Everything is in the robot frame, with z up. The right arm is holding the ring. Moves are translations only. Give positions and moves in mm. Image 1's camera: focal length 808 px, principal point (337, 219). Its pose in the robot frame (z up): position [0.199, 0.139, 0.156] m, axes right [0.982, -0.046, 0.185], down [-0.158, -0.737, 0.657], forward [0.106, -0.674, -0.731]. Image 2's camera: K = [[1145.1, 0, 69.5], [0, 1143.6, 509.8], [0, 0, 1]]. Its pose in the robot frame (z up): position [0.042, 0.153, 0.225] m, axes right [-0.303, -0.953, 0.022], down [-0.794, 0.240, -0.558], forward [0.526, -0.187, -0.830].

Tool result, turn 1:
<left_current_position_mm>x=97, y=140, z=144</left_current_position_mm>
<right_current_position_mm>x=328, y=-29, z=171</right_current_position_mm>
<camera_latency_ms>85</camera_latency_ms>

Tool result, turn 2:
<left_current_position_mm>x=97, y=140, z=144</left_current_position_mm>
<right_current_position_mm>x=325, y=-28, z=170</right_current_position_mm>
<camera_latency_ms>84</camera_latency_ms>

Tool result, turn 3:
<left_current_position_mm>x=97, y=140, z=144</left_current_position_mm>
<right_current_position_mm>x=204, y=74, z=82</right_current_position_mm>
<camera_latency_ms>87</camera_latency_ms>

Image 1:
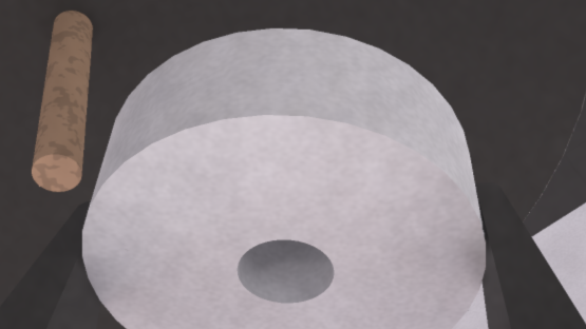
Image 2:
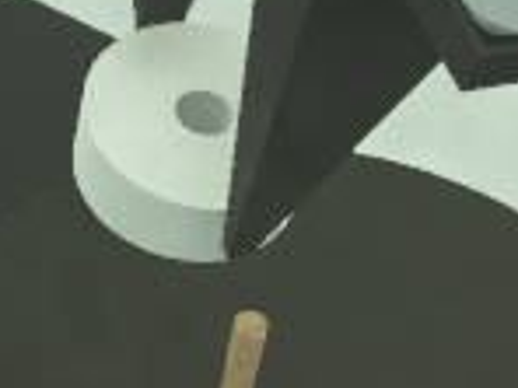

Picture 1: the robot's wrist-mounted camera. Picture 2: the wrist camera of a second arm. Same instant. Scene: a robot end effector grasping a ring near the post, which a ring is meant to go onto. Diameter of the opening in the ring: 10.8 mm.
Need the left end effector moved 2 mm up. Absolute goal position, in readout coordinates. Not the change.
x=97, y=140, z=146
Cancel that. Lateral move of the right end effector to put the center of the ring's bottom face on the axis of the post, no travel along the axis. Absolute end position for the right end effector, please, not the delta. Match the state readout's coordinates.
x=174, y=71, z=82
